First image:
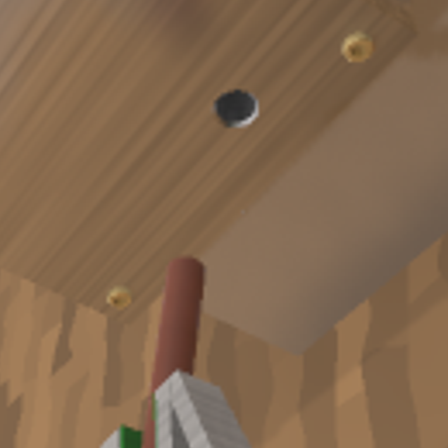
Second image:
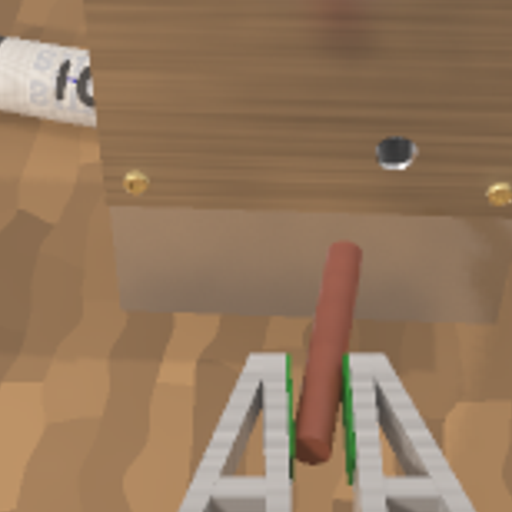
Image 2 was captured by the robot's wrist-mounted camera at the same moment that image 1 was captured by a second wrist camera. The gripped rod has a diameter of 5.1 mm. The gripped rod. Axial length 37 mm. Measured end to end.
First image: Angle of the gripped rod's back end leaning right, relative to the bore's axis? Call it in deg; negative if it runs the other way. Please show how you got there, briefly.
Leading end at (186,269)
10 mm back along its center line: (178,329)
If it were straight, that would be at (187,325)
The difference has a component of 8.5 px left
At about 7.85 px/mm, that's 8.5 / 7.85 = 1.1 mm
Its back end leans asin(1.1 / 10) = 6° that way, so its leading end points right
Answer: -6
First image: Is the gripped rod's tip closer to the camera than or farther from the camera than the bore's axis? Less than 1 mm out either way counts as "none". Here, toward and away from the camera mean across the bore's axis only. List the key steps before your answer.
The first image: leading end at (186,269), bore at (235,109)
The second image: leading end at (344,254), bore at (395,153)
Let g be the gap along the axis, d the offset away from the first image's camera, and s the offset to the right in the first image
s ≈ -7.2 mm
In the first image it looks 20.0 mm out along the axis: 0.63 g + 0.78 d + 0.02 s = 20.0
In the second image it looks -7.7 mm across the axis (right is positive): -0.87 d + 0.5 s = -7.7
Solving: g = 26.1 mm, d = 4.7 mm
Answer: farther
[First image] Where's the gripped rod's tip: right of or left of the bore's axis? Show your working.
Leading end at (186,269), bore at (235,109)
Gap along the axis ≈ 26.3 mm
Pushed straight in, it lands at (185,138)
Its miss has a component of 50.9 px left
Scale that way ≈ 7.05 px/mm
Offset = 50.9 / 7.05 = 7.2 mm
Answer: left
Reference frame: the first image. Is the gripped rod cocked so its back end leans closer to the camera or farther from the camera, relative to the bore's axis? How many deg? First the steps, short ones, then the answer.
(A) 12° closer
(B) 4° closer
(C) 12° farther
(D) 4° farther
If it were straight, the gripped rod would be seen about 46° from end-on
It's seen about 50° from end-on
Its back end leans 50 - 46 = 4° farther from the camera, so its leading end points closer to the camera
Answer: D
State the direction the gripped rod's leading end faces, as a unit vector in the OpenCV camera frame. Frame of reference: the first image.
[0.15, -0.84, 0.52]
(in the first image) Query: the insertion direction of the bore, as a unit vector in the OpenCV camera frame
[0.05, -0.80, 0.59]
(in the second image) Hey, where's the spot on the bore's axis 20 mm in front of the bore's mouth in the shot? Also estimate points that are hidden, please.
(399,241)
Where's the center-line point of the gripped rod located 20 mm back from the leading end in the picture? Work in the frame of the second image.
(327,355)
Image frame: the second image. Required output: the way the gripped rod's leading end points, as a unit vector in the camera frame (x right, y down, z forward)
[0.18, -0.72, 0.66]
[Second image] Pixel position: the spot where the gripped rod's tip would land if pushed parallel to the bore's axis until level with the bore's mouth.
(344,137)
